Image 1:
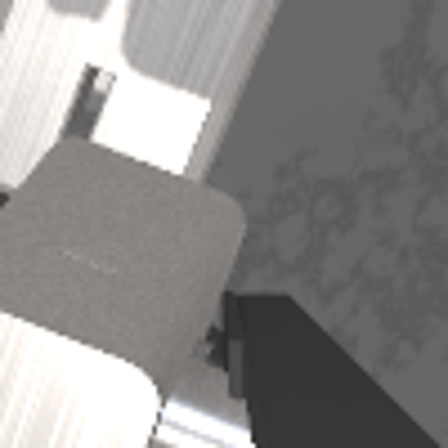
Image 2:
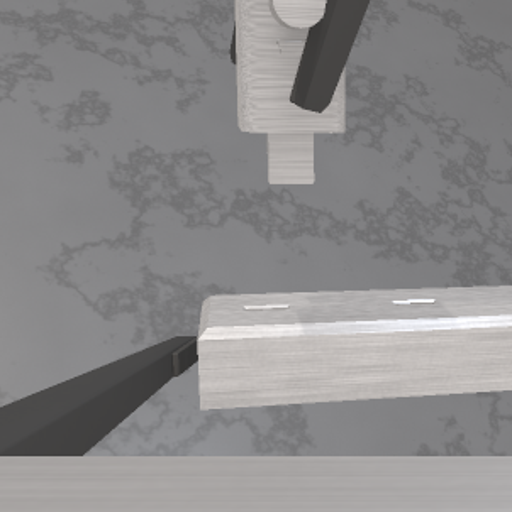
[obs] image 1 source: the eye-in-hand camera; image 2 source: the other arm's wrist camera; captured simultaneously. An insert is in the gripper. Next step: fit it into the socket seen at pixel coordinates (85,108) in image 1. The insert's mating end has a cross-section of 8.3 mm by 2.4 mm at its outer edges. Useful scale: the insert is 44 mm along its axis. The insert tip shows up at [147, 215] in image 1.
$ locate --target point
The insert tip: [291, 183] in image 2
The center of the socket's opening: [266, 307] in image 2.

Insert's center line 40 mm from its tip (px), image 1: [28, 412]
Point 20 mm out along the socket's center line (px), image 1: [34, 175]
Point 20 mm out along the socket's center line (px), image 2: [265, 212]
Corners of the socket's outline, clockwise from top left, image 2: [245, 306], [287, 305], [288, 308], [245, 310]
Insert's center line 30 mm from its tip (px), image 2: [289, 16]
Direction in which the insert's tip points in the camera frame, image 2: [-0.03, 0.97, 0.24]
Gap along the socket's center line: 27.7 mm
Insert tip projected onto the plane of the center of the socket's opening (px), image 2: [292, 324]
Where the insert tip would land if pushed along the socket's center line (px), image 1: [207, 116]
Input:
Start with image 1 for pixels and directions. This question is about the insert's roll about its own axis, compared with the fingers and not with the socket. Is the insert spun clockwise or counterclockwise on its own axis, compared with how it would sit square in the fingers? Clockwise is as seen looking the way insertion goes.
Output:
Clockwise
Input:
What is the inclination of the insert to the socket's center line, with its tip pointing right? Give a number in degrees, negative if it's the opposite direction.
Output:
0
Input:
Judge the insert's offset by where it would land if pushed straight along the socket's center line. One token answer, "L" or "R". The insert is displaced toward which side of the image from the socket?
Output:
R
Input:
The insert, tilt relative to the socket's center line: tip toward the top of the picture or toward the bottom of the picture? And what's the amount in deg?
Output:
0°
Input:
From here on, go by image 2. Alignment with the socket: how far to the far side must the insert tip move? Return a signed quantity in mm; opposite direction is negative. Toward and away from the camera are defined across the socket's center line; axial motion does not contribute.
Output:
+11.6
